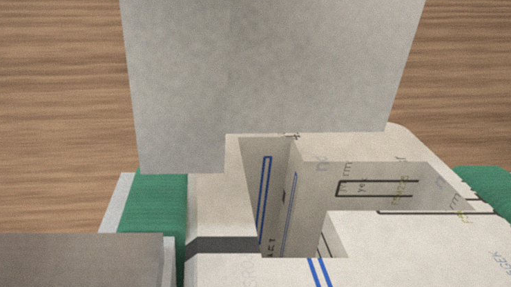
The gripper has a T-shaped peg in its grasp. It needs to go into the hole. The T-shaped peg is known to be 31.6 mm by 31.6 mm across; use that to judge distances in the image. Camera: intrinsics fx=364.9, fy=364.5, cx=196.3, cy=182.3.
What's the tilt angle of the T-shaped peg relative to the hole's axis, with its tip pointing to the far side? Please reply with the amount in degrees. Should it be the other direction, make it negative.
1.3
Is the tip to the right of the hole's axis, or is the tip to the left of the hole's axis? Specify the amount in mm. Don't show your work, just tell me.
left, 15.0 mm
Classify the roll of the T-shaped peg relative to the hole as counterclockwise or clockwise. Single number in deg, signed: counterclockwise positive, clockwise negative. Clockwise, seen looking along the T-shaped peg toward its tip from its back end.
0.0
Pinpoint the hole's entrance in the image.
(348, 183)
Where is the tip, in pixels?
(259, 113)
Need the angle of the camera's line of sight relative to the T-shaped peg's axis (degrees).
65.5 degrees
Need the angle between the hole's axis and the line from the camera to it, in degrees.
58.5 degrees
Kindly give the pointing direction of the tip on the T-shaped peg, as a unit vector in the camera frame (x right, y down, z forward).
[0.01, 0.81, 0.58]
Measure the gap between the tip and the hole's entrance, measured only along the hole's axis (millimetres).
11.6 mm
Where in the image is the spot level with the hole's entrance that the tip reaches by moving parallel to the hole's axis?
(253, 178)
